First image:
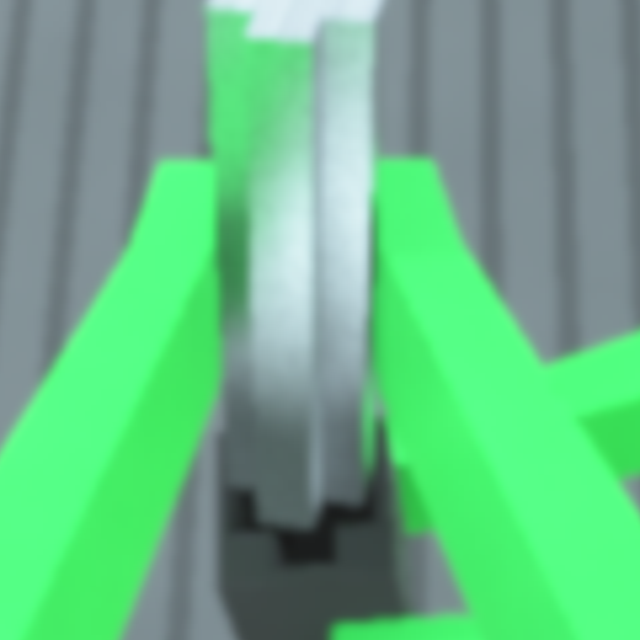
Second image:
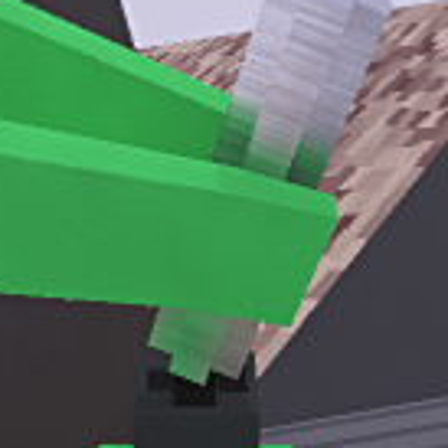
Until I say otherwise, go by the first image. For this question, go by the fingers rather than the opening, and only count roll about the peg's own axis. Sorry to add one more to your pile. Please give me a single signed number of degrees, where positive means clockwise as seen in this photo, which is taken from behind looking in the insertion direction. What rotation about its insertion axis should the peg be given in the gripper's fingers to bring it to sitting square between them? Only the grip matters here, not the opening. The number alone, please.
-12.1

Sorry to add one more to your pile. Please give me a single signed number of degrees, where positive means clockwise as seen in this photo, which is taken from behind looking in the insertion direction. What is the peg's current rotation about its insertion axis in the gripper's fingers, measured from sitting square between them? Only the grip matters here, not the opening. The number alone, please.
12.1

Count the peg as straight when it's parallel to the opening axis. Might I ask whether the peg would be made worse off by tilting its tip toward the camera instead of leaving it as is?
Yes

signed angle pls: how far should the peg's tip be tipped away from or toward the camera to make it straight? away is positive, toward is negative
+15.2°

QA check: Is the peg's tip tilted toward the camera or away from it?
The tip is tilted 15.2° toward the camera.

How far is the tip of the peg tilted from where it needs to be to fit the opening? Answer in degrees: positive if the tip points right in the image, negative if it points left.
-10.6°

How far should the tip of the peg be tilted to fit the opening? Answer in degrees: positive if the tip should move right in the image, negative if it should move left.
+10.6°

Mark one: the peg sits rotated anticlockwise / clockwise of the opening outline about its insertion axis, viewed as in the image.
clockwise

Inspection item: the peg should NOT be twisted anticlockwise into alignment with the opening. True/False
False

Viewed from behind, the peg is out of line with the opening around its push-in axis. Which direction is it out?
Clockwise
